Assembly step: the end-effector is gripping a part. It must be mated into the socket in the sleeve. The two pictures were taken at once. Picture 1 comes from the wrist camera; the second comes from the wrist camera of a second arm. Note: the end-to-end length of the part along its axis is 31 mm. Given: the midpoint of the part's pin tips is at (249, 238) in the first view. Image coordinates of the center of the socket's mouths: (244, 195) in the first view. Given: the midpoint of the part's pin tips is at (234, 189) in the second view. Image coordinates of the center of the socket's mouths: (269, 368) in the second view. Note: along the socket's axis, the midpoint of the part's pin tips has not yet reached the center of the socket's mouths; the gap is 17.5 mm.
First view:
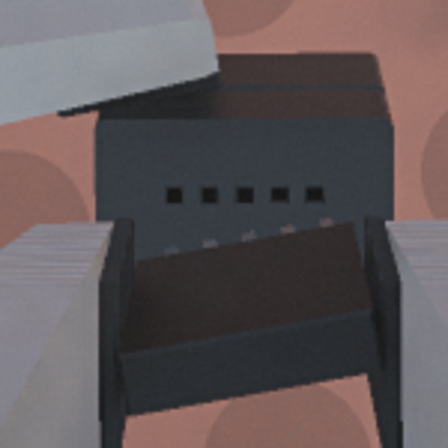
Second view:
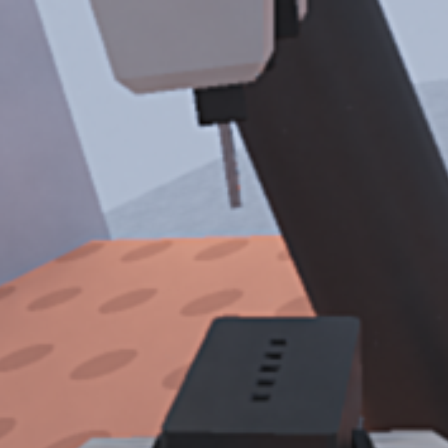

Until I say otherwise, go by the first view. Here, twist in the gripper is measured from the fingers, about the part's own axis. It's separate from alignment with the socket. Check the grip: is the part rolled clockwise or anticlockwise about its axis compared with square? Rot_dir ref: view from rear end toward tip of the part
anticlockwise

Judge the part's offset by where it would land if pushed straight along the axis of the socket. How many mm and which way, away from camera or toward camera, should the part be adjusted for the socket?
2.8 mm away from the camera.

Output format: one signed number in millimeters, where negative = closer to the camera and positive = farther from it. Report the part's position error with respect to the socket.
-2.8

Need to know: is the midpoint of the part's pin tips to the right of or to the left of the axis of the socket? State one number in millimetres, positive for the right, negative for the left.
0.6

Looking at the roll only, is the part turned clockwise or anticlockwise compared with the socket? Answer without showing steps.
anticlockwise

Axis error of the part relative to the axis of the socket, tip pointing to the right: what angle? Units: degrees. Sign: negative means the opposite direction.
0

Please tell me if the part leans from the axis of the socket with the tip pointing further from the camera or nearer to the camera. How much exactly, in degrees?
further, 6°

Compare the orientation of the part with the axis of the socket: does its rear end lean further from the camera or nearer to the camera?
nearer
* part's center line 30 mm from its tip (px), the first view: (250, 360)
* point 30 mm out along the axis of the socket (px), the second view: (257, 60)
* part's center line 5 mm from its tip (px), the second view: (227, 138)
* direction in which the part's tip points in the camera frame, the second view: [0.14, 0.98, 0.10]
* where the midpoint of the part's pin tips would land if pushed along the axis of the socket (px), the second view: (241, 365)
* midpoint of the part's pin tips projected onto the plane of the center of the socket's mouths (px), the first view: (250, 168)

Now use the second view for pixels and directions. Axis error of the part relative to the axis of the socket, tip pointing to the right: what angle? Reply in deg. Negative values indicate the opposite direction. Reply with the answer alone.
6

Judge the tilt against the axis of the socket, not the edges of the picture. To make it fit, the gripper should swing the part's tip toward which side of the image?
Left
